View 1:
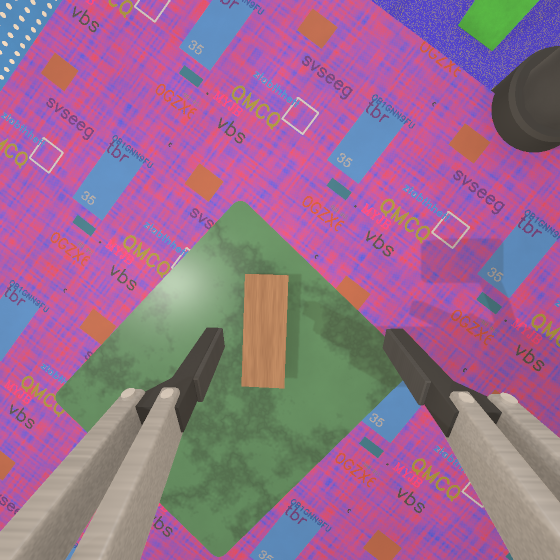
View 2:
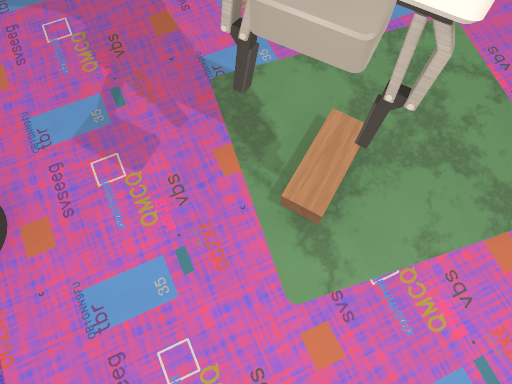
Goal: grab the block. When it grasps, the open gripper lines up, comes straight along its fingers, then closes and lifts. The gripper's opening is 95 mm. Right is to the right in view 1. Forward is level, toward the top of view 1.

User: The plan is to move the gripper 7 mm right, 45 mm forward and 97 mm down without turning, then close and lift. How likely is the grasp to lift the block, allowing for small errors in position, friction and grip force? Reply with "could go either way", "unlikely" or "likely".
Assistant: unlikely

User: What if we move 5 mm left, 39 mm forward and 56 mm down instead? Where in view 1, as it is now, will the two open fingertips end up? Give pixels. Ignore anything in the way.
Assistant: [236, 273] and [348, 273]

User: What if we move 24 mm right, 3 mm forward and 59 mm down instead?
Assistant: [270, 314] and [381, 314]
